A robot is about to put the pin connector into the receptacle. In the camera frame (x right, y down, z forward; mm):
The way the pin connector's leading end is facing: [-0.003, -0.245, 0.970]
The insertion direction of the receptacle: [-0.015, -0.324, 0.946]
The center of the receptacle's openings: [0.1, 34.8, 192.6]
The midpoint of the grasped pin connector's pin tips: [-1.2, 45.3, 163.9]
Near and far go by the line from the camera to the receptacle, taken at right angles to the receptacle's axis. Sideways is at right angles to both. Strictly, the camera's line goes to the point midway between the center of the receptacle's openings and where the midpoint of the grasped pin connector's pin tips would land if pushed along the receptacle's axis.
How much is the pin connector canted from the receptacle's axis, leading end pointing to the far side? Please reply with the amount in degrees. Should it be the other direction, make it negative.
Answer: 5

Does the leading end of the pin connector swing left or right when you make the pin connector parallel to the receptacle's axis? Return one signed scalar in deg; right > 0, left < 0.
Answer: -1

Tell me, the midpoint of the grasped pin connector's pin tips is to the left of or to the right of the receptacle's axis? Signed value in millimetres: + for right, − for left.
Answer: -1.8

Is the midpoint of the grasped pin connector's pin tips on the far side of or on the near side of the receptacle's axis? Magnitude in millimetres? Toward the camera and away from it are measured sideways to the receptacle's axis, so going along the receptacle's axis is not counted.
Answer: 0.6 mm to the far side
